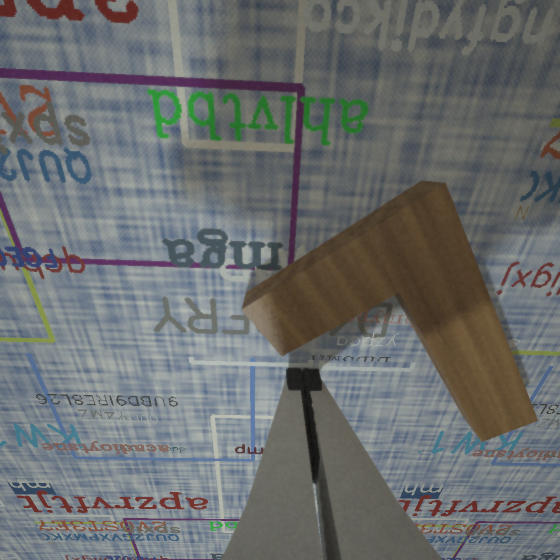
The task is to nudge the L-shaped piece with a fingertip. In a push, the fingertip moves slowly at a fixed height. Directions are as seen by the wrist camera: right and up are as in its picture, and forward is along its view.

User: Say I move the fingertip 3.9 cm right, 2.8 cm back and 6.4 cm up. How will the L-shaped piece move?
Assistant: It slides, and turns clockwise by about 40° (seen from above).
